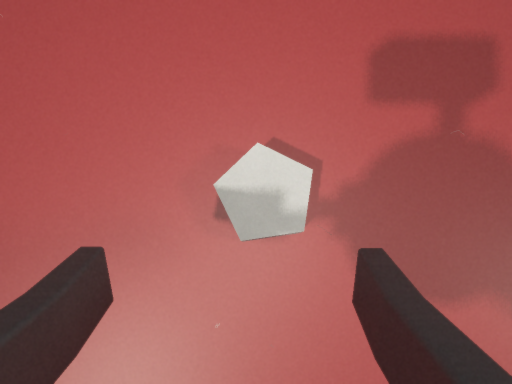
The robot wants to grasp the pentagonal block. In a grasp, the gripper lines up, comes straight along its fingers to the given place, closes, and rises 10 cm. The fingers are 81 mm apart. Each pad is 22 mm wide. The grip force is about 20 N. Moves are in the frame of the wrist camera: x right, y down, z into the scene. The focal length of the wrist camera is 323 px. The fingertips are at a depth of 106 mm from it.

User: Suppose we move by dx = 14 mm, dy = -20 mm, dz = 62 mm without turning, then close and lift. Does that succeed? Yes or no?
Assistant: No

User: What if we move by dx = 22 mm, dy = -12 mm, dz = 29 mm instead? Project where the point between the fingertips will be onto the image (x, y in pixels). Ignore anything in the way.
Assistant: (287, 230)
